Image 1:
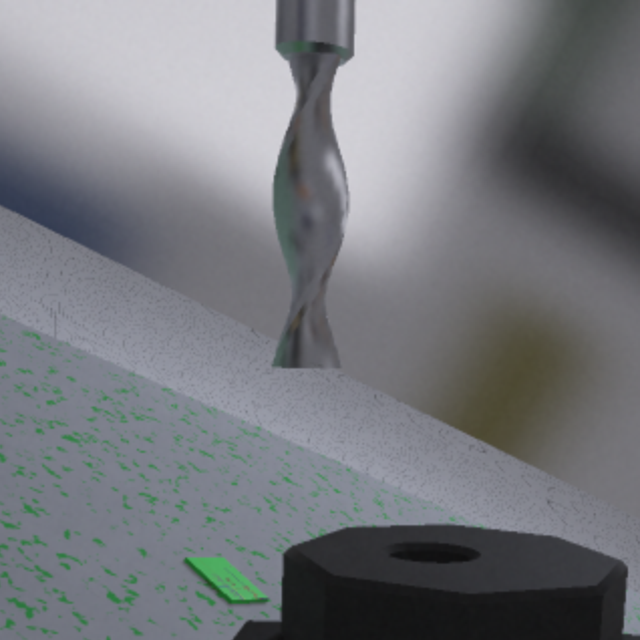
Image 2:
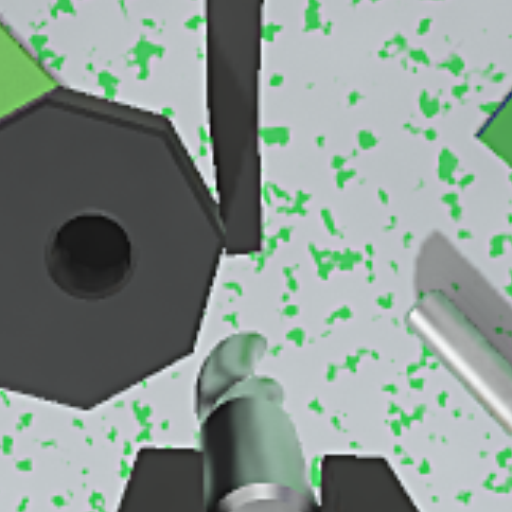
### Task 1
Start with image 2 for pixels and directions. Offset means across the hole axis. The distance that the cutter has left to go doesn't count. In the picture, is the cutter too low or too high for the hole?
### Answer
It's too low in the picture.

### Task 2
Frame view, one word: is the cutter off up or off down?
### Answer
down

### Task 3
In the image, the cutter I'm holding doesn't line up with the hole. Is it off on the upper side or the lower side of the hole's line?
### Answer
lower

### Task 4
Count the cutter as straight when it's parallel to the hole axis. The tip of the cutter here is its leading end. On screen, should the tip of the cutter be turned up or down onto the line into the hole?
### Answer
up

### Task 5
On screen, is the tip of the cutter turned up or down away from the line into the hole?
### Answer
down

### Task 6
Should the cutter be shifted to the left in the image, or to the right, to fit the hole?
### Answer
It should be shifted to the left.
